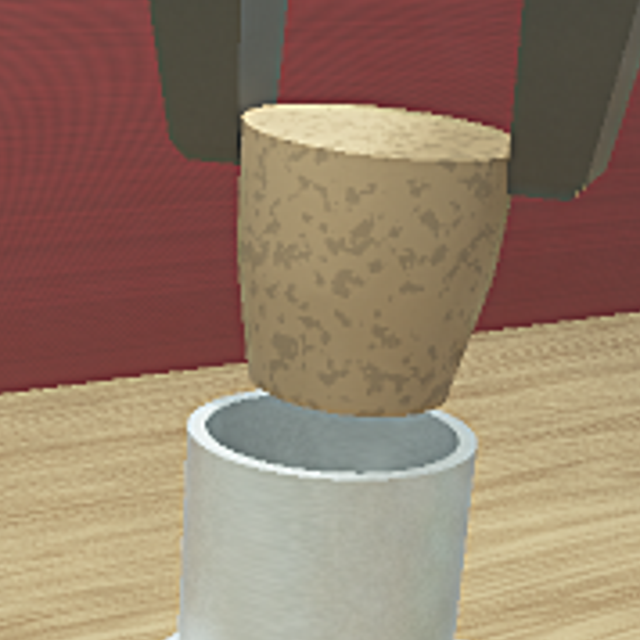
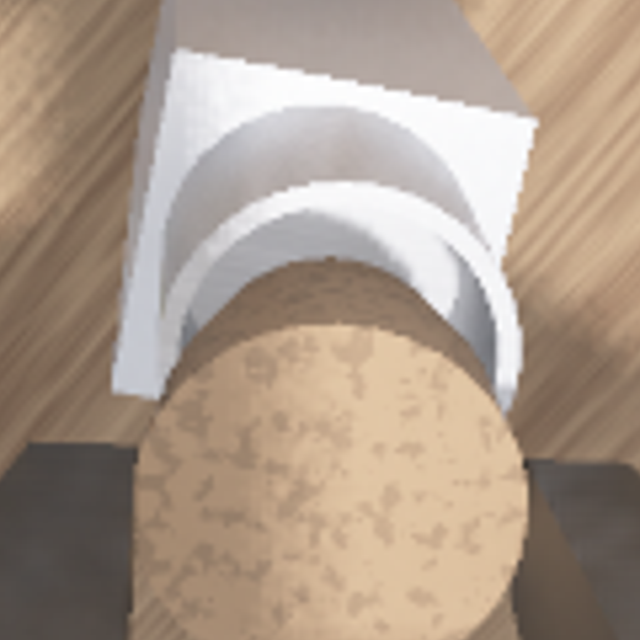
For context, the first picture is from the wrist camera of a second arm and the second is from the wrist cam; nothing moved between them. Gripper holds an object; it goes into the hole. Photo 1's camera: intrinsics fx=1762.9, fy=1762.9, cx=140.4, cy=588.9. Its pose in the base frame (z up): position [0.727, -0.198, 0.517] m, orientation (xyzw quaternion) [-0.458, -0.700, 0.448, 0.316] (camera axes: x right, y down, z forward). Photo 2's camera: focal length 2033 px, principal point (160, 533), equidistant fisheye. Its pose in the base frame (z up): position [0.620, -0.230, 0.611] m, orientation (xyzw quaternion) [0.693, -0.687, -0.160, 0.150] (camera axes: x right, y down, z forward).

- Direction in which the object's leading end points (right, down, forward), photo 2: [0.07, -0.42, 0.90]
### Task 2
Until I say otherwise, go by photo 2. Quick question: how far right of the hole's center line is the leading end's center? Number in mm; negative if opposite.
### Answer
-1.2
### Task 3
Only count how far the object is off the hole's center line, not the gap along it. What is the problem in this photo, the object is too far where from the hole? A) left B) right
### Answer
A
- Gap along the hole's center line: 5.1 mm
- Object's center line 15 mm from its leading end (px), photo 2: (328, 456)
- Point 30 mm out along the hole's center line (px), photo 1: (356, 122)
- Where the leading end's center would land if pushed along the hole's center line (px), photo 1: (343, 433)
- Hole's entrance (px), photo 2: (339, 358)
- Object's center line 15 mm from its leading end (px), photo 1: (368, 232)
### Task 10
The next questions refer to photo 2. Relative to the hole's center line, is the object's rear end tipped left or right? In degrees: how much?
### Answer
3° left
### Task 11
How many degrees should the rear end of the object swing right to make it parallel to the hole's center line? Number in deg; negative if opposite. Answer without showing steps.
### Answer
3
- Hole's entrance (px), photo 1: (331, 430)
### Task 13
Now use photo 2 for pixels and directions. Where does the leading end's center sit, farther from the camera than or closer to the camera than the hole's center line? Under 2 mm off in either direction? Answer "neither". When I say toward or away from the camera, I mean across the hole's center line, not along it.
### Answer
neither
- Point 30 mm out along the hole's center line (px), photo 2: (370, 520)
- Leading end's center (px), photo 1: (347, 383)
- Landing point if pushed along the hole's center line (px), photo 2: (323, 356)
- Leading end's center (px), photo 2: (327, 379)
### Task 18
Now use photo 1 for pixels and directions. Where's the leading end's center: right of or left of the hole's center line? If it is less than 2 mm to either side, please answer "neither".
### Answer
neither
